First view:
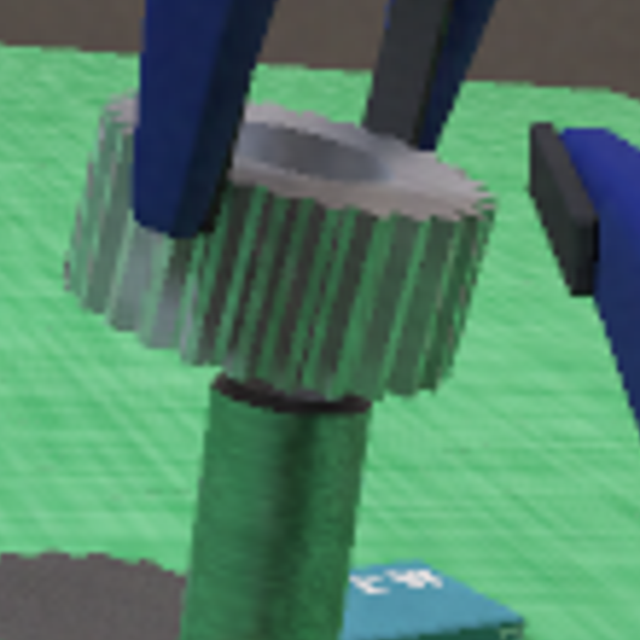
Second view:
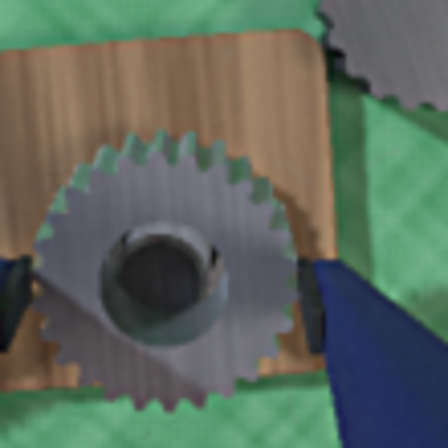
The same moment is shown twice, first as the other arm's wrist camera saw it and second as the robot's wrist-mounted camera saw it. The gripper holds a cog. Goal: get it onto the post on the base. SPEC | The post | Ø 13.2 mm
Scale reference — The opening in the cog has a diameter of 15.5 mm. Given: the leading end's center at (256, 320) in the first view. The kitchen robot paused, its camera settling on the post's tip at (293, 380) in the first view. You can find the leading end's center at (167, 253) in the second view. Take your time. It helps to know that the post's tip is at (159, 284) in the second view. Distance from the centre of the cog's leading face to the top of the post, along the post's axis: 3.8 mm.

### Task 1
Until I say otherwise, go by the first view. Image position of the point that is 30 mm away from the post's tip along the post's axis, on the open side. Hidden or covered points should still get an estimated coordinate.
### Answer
(342, 12)

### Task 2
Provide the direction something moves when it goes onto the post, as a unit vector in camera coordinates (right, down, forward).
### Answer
[-0.12, 0.98, 0.16]

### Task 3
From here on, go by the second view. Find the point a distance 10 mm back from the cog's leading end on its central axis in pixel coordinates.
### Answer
(164, 275)

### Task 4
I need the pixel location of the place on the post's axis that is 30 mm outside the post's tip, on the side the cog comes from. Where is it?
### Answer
(147, 326)

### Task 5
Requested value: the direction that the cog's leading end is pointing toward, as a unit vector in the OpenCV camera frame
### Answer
[0.04, -0.27, 0.96]

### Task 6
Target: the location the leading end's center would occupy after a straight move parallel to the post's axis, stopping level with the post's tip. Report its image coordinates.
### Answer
(169, 249)

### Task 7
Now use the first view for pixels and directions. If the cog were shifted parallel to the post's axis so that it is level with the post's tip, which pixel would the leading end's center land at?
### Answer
(250, 364)

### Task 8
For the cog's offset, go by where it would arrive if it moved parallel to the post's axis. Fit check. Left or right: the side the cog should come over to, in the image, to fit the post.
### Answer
Right

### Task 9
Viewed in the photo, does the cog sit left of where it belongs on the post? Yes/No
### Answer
Yes

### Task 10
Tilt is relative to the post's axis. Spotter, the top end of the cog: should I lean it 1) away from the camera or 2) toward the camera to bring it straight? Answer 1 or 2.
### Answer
1

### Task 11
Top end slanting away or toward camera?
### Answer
toward

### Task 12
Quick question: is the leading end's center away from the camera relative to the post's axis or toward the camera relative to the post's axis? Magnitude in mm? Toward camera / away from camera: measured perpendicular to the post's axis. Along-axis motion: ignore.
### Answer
Away, 3.2 mm

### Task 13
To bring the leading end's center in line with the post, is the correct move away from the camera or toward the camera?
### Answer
Toward

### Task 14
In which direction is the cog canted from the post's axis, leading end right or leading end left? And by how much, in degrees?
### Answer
Left, 7°

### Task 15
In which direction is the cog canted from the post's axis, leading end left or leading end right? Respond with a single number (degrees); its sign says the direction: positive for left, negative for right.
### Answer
7
